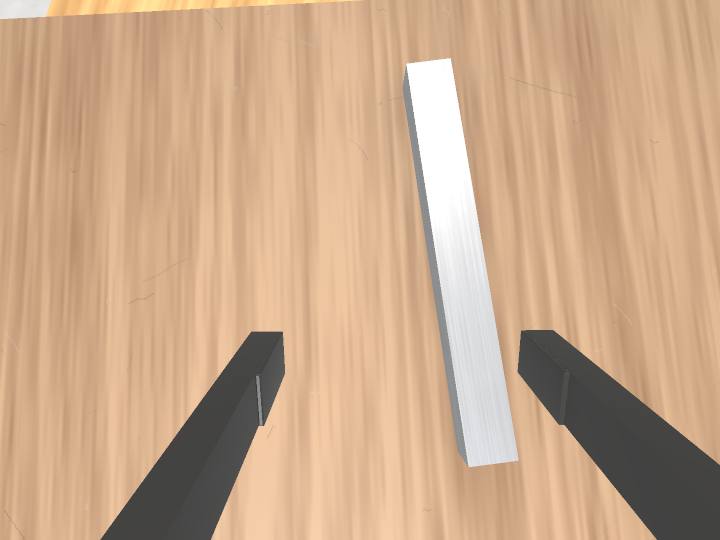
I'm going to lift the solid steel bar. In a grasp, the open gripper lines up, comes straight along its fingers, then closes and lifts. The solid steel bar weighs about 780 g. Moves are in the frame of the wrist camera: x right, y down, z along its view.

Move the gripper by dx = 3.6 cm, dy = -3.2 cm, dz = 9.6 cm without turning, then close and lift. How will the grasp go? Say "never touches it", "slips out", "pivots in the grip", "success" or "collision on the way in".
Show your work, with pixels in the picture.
Open fingertips: [389, 252] and [515, 251]
Their height above the table: 0.9 cm
Way in: clear.
The fingers overlap it by 1.6 cm from their tips.
Width at the pads: 2.4 cm
Once gripped, the pads press on it about 5° from head-on.
Weight: about 780 g
Center of mass: [454, 253]
The pads can hold that.
Answer: success

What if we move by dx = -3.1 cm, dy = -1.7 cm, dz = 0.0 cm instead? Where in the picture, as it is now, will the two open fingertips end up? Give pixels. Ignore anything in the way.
[172, 292] and [406, 290]

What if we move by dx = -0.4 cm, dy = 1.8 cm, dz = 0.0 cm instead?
[268, 417] and [502, 417]
